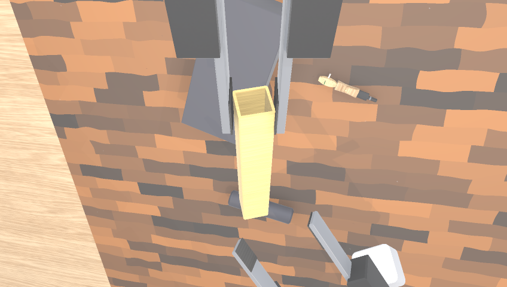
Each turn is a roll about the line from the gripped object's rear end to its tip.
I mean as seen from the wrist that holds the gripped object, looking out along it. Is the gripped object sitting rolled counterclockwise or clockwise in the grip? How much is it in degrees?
Counterclockwise, 12°

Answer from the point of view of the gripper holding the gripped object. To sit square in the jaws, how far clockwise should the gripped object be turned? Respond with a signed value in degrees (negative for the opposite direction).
+12

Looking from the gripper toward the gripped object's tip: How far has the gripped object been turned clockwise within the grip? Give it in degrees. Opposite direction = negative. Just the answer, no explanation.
-12
